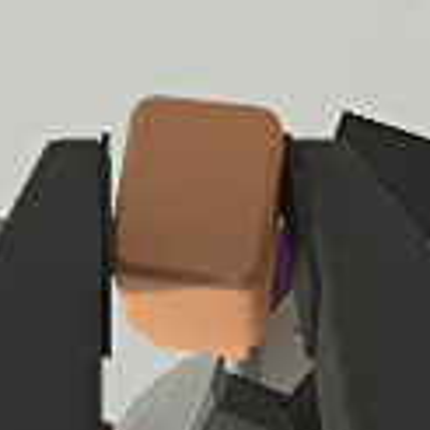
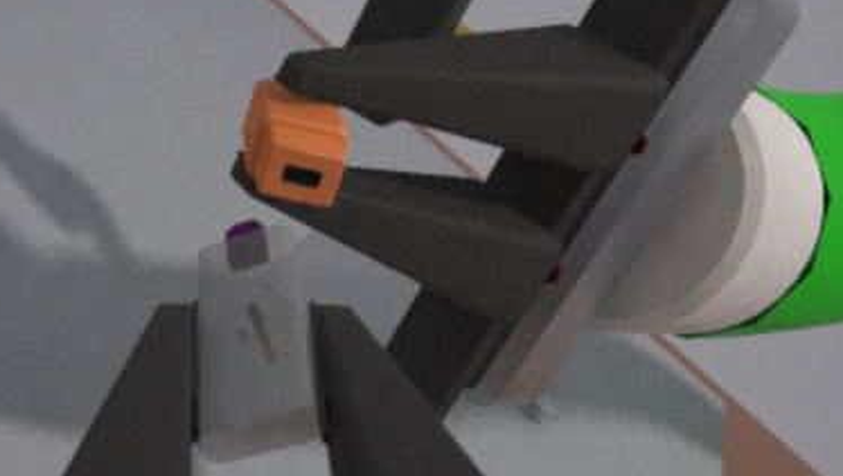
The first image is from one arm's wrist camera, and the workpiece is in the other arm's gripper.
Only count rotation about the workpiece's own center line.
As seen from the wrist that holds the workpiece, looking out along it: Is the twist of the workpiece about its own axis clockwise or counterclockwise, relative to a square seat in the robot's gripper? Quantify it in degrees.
Counterclockwise, 20°
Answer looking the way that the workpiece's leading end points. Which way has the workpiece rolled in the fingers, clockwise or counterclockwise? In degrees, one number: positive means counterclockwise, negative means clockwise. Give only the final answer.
20
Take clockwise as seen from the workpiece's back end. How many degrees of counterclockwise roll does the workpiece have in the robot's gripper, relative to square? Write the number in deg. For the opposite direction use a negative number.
20
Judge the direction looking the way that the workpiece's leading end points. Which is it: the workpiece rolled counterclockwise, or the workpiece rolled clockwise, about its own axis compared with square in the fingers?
Counterclockwise
